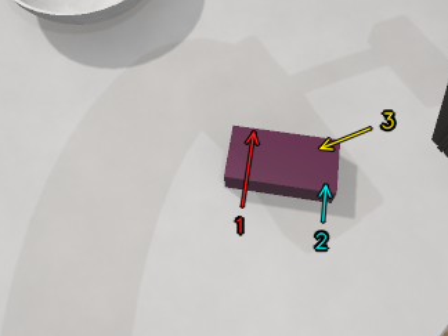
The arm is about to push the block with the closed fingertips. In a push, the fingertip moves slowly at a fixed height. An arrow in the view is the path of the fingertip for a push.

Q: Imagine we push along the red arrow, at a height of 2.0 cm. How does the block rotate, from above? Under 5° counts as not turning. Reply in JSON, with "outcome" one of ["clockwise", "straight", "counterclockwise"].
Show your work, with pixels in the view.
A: The push goes from (242, 206) to (253, 132).
In the view, it goes mostly up.
The center of mass is at (281, 164).
The push's line passes left of the center of mass.
Pushing up, left of the center of mass, turns it clockwise.
Answer: {"outcome": "clockwise"}
